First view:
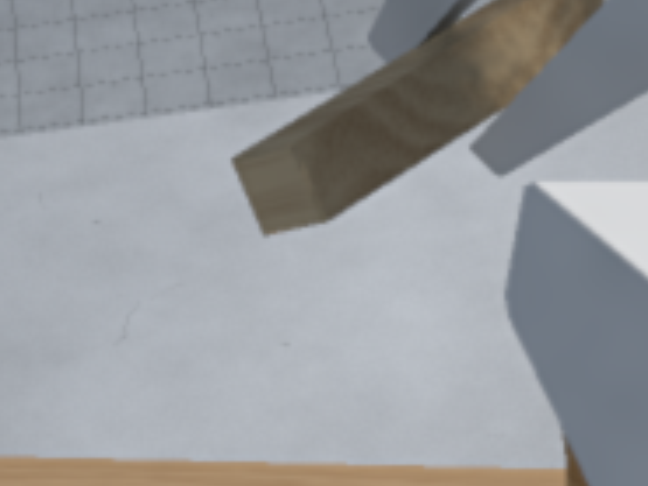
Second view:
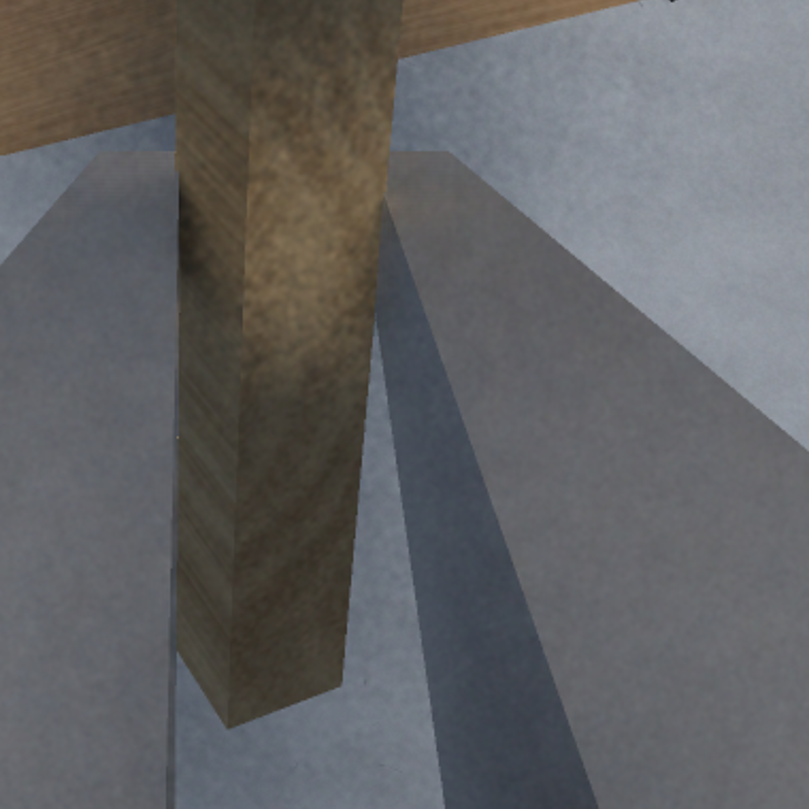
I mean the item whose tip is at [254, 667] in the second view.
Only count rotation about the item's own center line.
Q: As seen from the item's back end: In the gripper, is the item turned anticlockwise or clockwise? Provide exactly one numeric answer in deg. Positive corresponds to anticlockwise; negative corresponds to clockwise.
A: 26
